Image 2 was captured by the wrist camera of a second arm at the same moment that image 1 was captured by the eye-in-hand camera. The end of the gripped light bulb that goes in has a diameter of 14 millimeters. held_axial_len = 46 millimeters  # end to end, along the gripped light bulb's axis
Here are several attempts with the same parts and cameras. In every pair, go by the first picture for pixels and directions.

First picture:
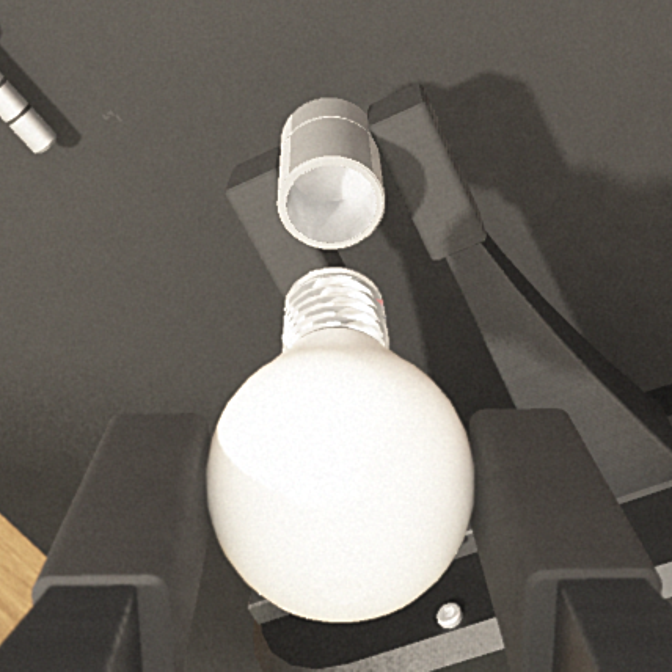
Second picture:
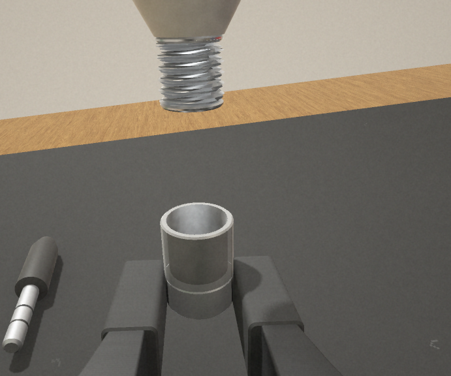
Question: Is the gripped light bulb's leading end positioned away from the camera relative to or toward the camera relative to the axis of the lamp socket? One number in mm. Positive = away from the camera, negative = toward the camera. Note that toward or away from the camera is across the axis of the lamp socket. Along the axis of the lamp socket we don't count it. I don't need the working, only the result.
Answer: 0
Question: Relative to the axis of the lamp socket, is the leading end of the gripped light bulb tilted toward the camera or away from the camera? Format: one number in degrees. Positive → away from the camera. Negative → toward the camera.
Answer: 0
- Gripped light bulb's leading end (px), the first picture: (334, 305)
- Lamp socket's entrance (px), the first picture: (331, 205)
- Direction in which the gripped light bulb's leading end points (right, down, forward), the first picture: [-0.01, -0.51, 0.86]
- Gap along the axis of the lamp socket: 28 mm

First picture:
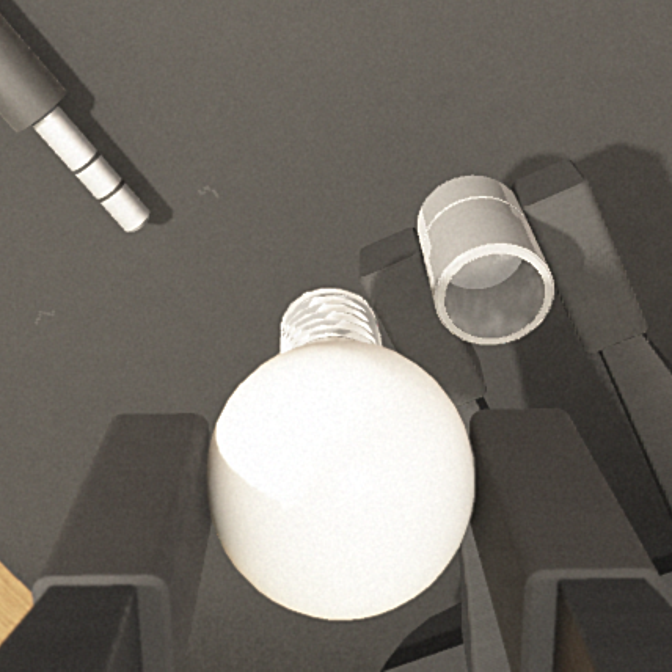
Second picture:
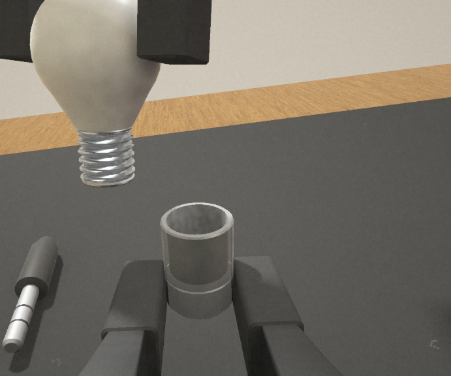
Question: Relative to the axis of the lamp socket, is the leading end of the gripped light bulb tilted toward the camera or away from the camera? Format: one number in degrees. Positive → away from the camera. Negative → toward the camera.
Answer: 4
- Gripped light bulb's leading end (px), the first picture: (329, 328)
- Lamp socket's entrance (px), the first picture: (494, 297)
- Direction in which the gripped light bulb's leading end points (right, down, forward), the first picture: [-0.03, -0.39, 0.92]
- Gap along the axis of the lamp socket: 7 mm

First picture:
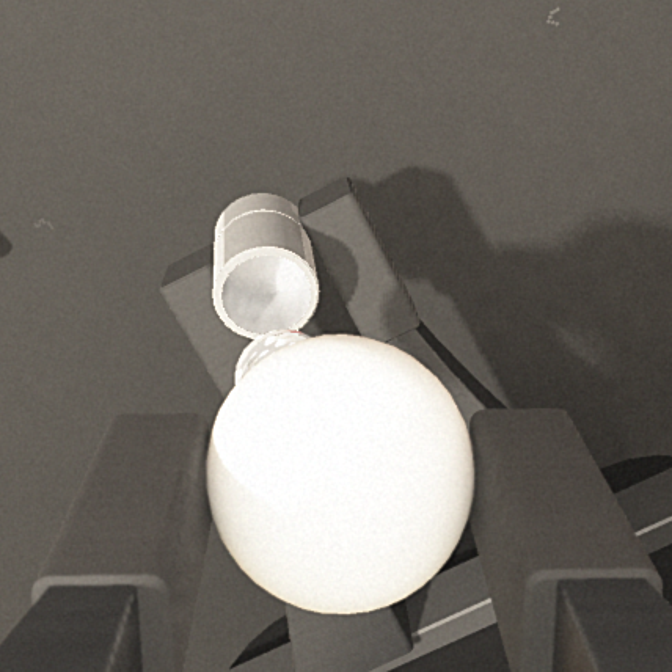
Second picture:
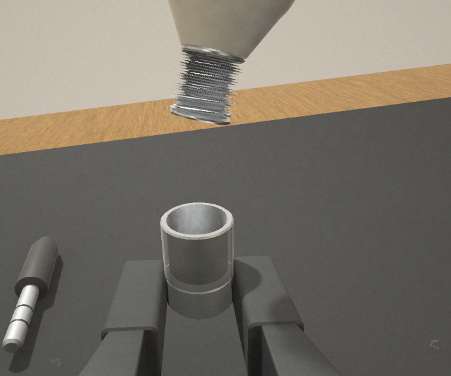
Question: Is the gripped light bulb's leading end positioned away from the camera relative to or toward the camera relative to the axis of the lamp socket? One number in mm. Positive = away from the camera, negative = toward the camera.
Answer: -1
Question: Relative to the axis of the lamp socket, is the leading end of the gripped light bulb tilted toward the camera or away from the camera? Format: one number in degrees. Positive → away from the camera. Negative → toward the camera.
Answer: 13
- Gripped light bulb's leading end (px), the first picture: (282, 373)
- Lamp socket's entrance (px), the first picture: (266, 295)
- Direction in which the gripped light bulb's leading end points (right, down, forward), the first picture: [-0.24, -0.16, 0.96]
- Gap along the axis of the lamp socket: 25 mm
